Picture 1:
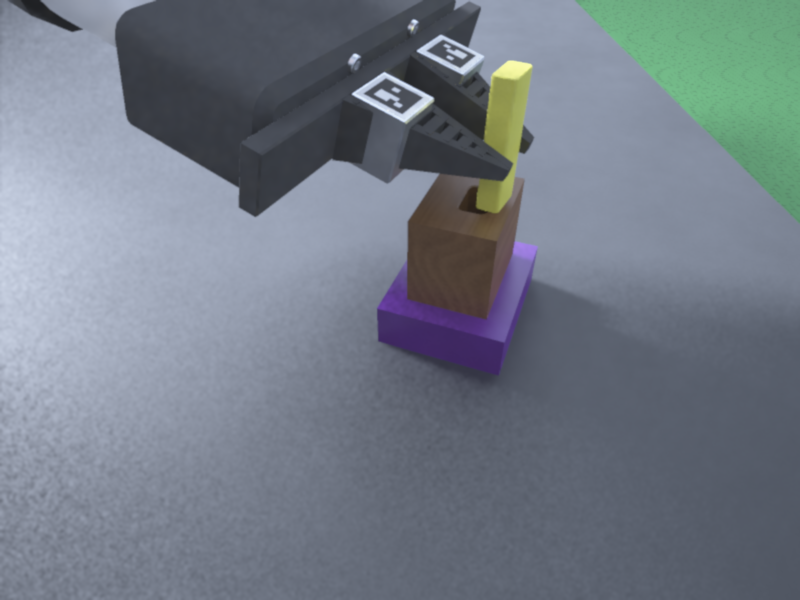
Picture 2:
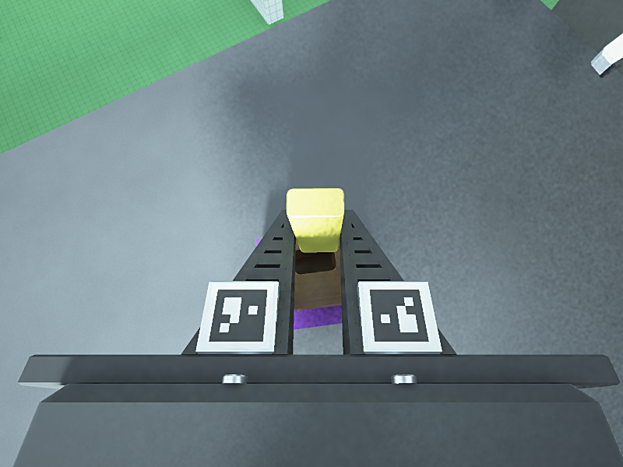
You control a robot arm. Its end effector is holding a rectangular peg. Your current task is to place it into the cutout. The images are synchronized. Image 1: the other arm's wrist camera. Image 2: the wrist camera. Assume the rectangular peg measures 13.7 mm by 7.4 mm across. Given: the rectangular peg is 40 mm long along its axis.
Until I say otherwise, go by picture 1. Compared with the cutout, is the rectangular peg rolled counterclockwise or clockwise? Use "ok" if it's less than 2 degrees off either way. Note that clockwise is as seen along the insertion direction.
clockwise
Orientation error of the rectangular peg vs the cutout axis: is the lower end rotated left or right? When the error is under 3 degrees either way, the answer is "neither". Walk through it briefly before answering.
Lower end at (494, 201)
30 mm back along its center line: (507, 107)
If it were straight, that would be at (505, 108)
The difference has a component of 2.0 px right
At about 3.64 px/mm, that's 2.0 / 3.64 = 0.5 mm
Its tail end leans asin(0.5 / 30) = 1° that way, so its lower end points left
So: neither
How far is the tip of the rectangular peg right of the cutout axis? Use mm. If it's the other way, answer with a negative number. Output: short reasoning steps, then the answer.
Lower end at (494, 201), cutout at (477, 199)
Gap along the axis ≈ 1.9 mm
Pushed straight in, it lands at (493, 206)
Its miss has a component of 16.5 px right
Scale that way ≈ 3.18 px/mm
Offset = 16.5 / 3.18 = 5.2 mm
So: 5.2
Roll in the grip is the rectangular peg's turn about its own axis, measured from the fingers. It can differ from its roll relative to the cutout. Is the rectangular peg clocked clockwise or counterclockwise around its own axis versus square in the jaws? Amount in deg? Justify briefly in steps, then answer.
Across its lower end, its midline runs from (483, 198) to (505, 204)
Square in the fingers, that would run from (483, 198) to (505, 204)
So it's rolled about 0°
So: 0 degrees
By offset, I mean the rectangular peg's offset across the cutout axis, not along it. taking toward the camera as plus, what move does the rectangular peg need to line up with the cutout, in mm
-3.5 mm
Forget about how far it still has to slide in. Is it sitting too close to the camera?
Yes
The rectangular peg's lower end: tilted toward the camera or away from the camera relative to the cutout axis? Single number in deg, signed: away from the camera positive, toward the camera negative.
-2
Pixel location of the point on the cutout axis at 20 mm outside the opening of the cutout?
(483, 141)
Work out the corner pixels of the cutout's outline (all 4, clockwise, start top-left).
(470, 184), (497, 190), (485, 214), (456, 208)
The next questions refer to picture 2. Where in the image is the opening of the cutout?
(314, 259)
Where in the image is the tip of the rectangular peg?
(318, 242)
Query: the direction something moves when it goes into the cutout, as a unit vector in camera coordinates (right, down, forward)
[0.00, 0.28, 0.96]
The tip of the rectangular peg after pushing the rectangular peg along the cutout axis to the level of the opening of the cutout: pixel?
(318, 243)
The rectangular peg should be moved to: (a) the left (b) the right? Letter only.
a
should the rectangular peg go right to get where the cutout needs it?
no
